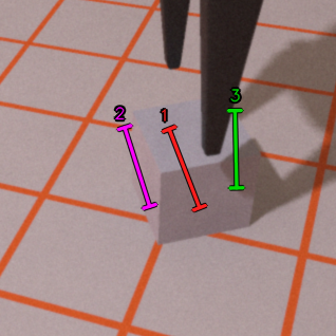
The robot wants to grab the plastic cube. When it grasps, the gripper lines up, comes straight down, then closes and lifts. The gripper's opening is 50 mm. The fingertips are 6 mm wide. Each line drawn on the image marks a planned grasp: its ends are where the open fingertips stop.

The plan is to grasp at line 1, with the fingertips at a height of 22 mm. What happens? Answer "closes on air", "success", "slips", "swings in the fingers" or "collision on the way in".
success
